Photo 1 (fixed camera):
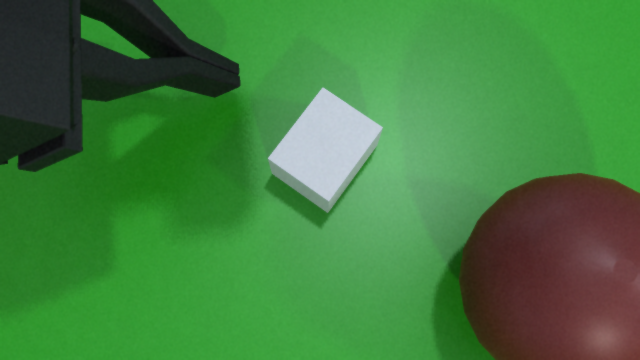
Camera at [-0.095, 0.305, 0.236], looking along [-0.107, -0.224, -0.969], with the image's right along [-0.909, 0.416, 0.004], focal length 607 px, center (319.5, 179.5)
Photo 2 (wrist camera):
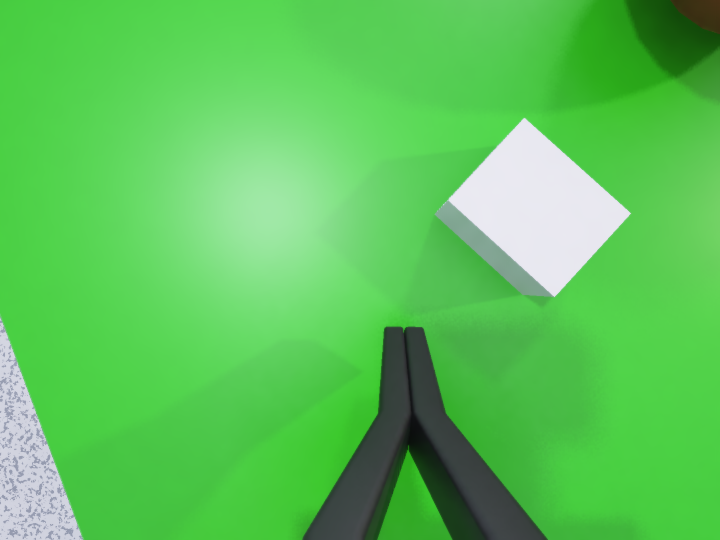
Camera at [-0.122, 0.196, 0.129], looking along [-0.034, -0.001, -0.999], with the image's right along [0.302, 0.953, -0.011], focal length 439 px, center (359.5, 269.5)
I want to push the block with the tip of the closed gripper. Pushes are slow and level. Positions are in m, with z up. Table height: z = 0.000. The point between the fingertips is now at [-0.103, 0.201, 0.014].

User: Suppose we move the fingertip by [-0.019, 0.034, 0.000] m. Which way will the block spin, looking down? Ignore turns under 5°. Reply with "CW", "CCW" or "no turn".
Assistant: no turn

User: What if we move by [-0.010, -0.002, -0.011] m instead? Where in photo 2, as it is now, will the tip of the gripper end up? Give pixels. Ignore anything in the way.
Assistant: [383, 312]
